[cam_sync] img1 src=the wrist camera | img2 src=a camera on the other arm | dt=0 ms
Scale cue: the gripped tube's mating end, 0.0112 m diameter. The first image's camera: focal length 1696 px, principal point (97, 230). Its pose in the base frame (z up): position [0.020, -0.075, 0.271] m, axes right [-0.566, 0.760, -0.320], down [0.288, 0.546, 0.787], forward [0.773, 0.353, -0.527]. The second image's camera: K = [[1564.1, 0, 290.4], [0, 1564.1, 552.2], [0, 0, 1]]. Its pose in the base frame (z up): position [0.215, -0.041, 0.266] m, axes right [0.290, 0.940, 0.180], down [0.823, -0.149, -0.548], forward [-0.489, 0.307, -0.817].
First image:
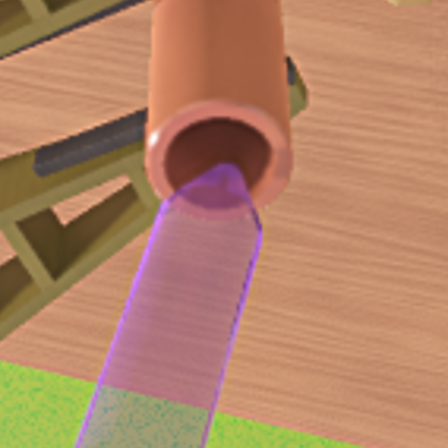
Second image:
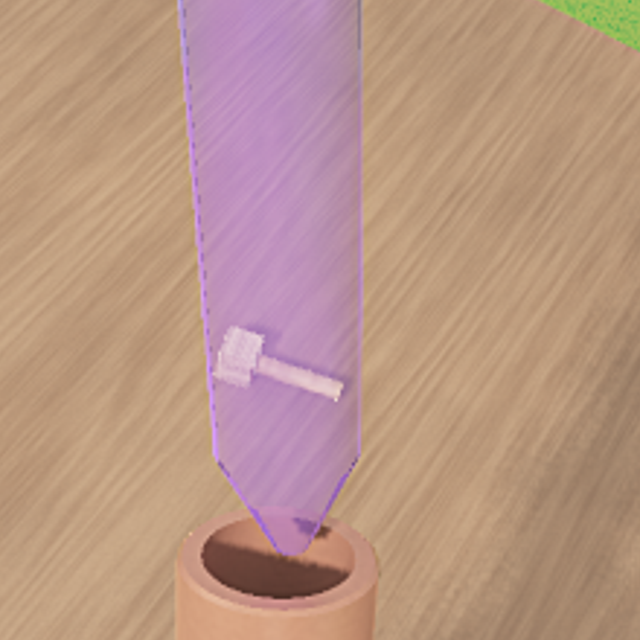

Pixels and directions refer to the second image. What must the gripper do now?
Swing the gripped tube's back end 4° to the right and 11° away from the viewer, pivoting on its leading end. Shift the gripped tube 1 mm to the left. Then slide it straight in.
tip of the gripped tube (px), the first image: (227, 173)
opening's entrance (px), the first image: (219, 164)
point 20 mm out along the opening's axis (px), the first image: (220, 276)
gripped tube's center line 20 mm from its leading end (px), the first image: (191, 287)
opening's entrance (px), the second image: (278, 555)
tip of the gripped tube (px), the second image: (291, 543)
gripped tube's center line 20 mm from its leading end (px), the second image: (283, 336)
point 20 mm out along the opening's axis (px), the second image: (288, 324)
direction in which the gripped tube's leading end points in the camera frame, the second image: [0.03, 0.74, 0.68]
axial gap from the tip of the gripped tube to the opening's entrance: 1 mm
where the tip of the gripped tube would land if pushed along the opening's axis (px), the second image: (290, 553)
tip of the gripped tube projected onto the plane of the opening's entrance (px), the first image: (227, 169)
